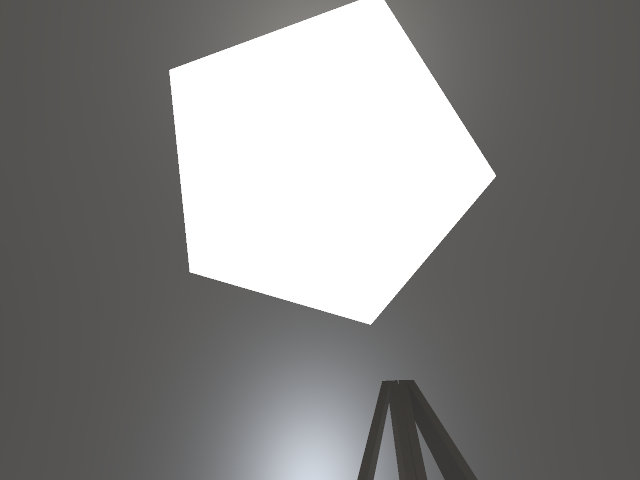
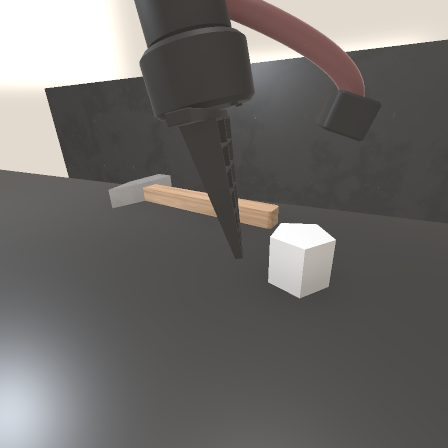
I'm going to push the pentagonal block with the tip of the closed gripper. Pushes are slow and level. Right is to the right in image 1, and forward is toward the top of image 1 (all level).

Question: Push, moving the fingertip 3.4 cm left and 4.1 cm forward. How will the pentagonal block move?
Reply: It slides, and turns clockwise by about 20° (seen from above).
